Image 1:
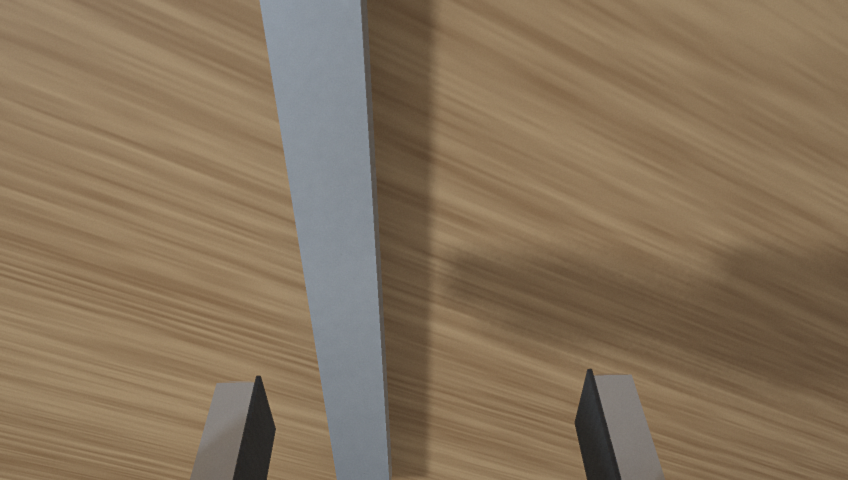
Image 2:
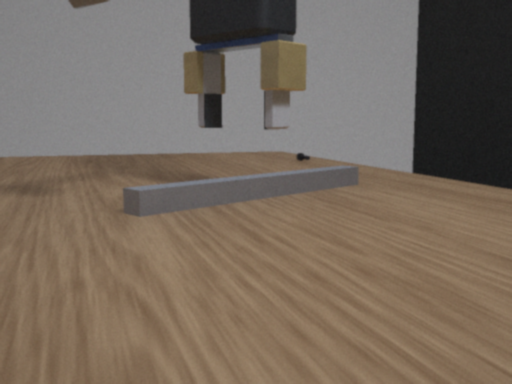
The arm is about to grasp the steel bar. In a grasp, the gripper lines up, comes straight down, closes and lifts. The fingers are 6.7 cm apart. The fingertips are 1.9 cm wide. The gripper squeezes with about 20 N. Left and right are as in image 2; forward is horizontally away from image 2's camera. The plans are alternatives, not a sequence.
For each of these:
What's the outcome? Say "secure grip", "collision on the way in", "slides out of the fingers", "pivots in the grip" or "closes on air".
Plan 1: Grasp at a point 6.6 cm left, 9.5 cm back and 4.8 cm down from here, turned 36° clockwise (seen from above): pivots in the grip
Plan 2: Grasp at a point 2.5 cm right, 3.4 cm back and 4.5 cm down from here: secure grip
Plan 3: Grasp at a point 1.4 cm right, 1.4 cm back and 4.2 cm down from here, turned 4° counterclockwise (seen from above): secure grip
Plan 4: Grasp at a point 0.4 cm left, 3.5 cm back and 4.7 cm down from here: secure grip
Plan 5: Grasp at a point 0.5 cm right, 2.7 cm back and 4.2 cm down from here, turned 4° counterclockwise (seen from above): secure grip
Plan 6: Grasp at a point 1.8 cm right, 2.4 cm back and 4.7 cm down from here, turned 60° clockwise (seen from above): collision on the way in
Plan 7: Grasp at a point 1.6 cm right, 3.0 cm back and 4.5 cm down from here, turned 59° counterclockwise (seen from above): collision on the way in
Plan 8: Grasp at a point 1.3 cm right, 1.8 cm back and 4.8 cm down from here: secure grip
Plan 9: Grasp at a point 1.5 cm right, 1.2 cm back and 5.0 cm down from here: secure grip
